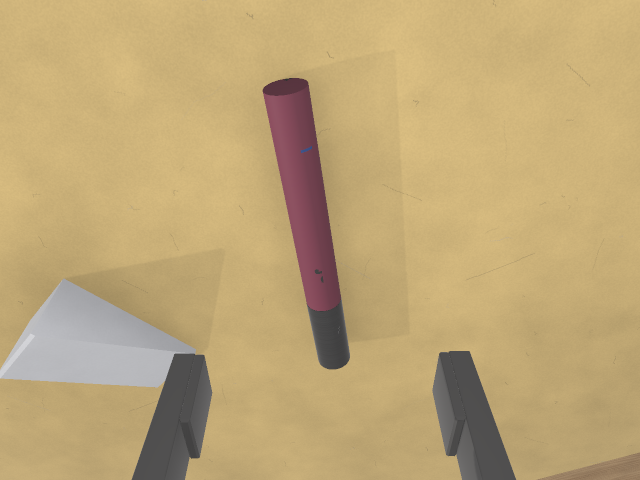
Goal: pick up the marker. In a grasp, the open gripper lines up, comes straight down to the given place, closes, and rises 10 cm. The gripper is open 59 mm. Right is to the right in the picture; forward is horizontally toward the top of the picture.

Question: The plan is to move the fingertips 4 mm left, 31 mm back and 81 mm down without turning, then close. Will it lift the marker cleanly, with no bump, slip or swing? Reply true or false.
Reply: false

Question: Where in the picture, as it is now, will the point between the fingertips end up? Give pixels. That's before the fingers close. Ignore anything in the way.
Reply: [309, 266]

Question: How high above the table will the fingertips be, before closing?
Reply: 14 mm

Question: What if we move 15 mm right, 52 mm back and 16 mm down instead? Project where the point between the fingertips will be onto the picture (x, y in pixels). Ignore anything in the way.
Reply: [364, 433]

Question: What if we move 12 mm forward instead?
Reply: [322, 339]
